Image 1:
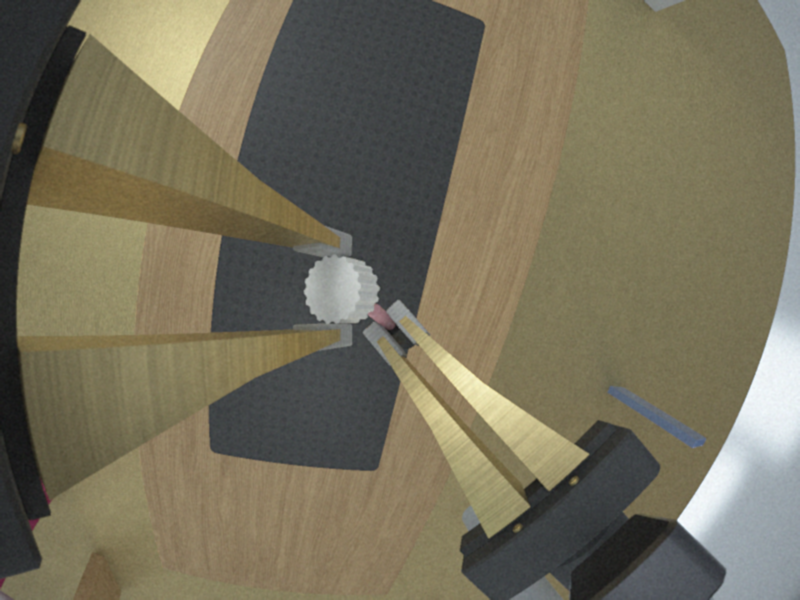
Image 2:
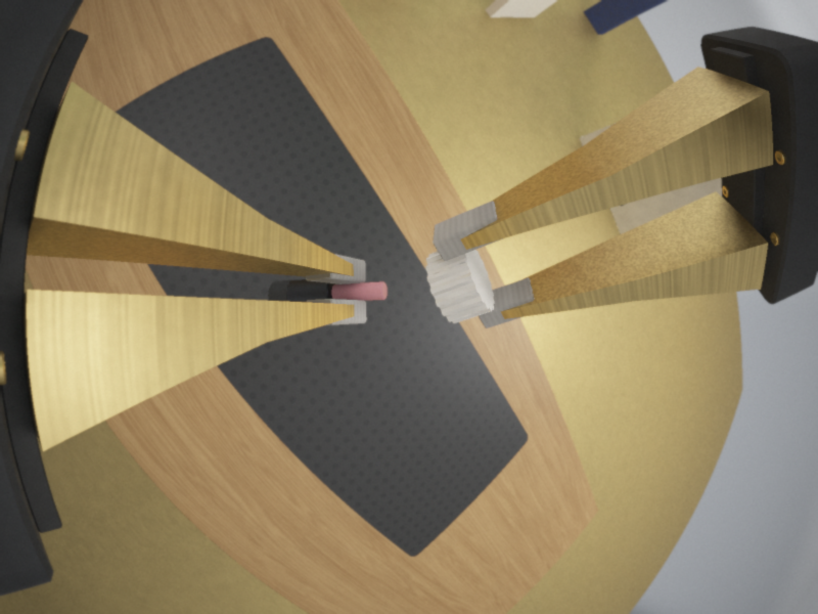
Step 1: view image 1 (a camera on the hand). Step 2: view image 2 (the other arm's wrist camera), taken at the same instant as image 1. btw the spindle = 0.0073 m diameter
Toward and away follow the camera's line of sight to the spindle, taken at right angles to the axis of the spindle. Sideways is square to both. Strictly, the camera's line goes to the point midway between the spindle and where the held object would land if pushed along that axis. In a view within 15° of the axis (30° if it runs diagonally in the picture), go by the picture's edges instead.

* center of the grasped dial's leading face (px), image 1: [351, 291]
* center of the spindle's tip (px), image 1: [373, 309]
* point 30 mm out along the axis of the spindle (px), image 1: [345, 286]
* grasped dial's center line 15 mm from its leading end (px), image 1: [331, 289]
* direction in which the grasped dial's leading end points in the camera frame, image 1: [0.39, 0.04, 0.92]
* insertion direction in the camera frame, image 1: [0.33, 0.38, 0.86]
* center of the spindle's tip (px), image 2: [384, 290]
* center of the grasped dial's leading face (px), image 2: [443, 288]
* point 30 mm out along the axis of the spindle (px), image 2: [458, 287]
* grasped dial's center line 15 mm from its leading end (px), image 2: [478, 275]
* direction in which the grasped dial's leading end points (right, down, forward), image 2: [-0.86, 0.31, 0.40]
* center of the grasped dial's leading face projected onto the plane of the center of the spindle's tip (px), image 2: [384, 290]
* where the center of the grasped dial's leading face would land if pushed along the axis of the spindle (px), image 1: [373, 309]

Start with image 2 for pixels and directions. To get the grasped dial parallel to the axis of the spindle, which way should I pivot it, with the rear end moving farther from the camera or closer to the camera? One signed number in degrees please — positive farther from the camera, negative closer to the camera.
12

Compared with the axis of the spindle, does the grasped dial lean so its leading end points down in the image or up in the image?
down

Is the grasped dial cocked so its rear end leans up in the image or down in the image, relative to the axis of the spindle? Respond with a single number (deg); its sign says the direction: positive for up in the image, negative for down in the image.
17
